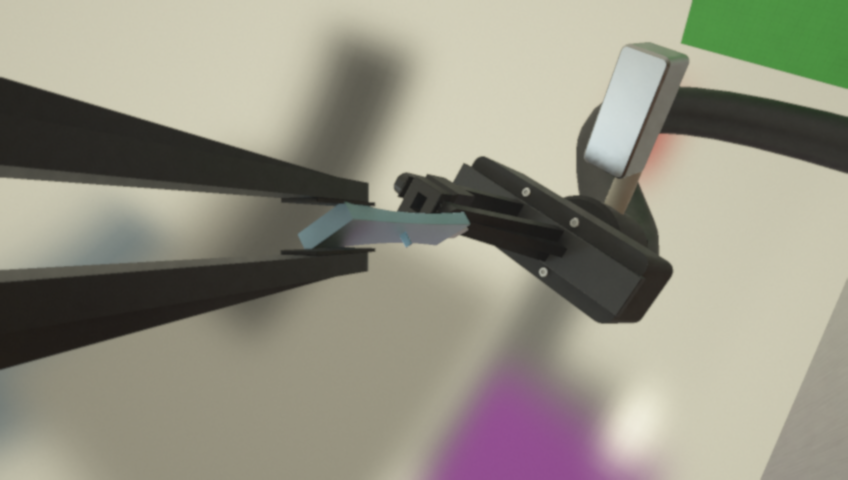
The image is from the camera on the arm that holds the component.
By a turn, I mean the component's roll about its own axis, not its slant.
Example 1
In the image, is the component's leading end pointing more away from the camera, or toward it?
Away
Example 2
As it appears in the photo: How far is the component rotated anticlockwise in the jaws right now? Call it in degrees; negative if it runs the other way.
+31.0
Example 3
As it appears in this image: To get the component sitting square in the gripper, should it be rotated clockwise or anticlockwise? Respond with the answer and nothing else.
Clockwise
